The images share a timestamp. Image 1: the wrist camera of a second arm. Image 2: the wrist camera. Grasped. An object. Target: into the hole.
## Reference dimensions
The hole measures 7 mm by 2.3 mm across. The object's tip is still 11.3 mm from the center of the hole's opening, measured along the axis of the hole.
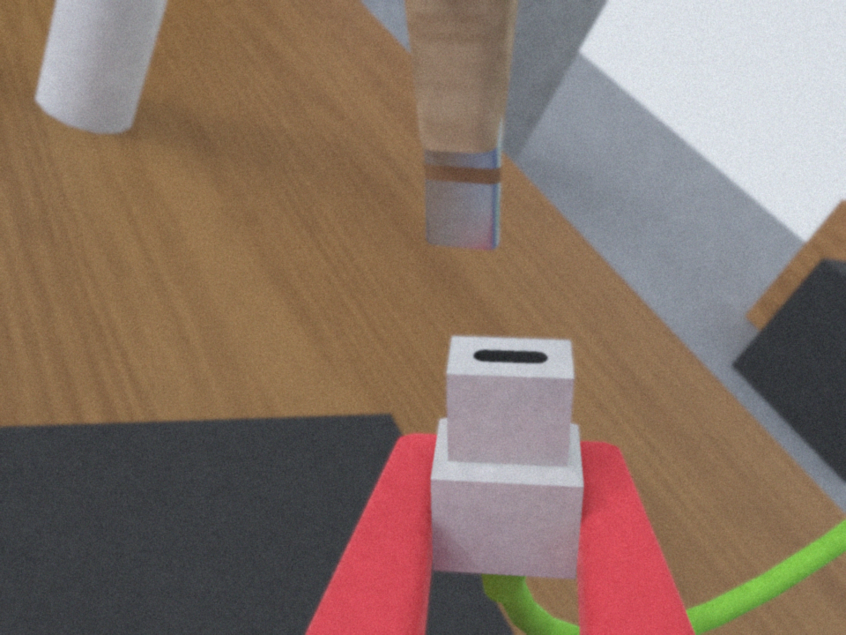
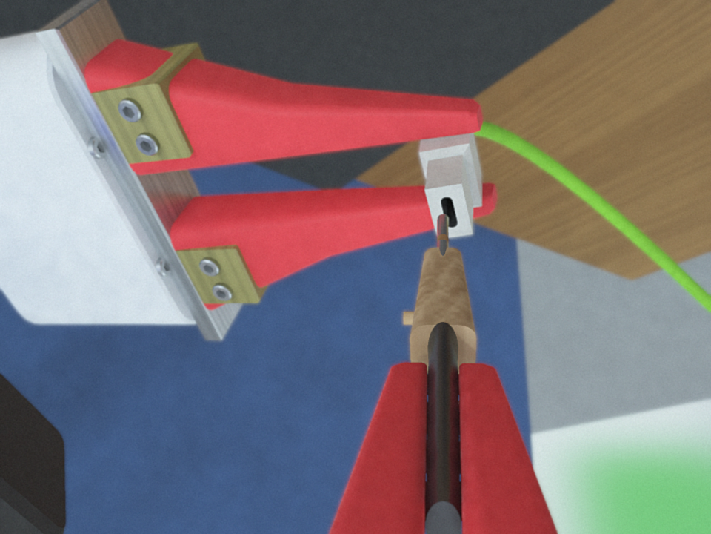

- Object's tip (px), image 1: (462, 243)
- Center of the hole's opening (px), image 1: (510, 356)
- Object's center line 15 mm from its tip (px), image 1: (462, 67)
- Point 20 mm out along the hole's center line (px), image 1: (516, 147)
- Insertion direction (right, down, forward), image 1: [0.02, 0.87, 0.49]
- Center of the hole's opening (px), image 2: (449, 212)
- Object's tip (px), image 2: (442, 229)
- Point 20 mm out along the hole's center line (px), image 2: (445, 283)
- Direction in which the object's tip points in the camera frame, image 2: [0.09, -0.63, 0.77]
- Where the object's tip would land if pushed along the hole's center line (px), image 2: (445, 192)
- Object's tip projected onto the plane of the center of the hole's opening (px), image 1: (462, 353)
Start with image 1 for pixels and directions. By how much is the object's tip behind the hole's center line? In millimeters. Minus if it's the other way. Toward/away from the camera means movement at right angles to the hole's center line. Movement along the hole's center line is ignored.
0
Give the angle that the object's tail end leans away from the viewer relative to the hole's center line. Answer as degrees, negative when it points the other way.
2
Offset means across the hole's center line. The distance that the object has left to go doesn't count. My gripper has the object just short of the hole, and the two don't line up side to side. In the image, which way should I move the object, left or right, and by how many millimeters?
Right, 4 mm
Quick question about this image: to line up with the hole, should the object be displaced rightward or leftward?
It should be displaced rightward.
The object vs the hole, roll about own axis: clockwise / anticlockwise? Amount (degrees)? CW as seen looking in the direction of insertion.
Clockwise, 11 degrees
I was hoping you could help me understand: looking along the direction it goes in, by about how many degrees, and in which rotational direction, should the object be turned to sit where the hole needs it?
11° counterclockwise
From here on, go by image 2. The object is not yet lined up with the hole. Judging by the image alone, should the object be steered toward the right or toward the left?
Toward the right
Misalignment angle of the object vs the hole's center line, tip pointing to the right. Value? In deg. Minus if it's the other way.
-2
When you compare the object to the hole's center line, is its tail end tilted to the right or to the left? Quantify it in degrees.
Right, 2 degrees
